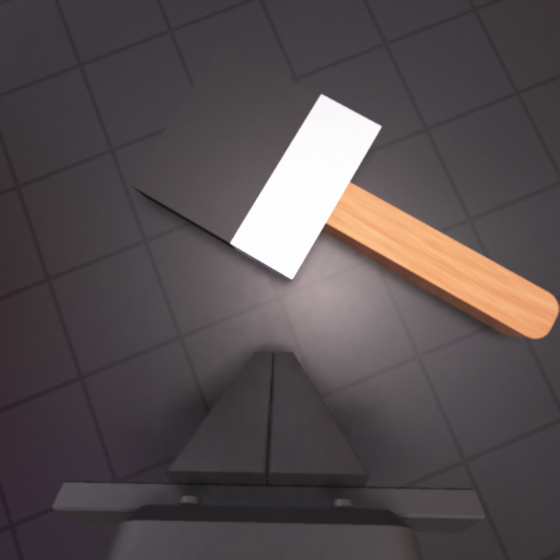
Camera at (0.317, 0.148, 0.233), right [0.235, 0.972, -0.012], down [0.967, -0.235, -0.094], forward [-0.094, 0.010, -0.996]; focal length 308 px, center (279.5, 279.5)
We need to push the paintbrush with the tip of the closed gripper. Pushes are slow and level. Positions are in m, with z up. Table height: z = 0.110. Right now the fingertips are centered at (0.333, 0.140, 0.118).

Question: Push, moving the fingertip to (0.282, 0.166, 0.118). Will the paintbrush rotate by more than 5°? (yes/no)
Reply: no

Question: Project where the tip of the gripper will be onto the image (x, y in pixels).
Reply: (306, 209)

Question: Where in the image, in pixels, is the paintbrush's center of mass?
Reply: (311, 194)
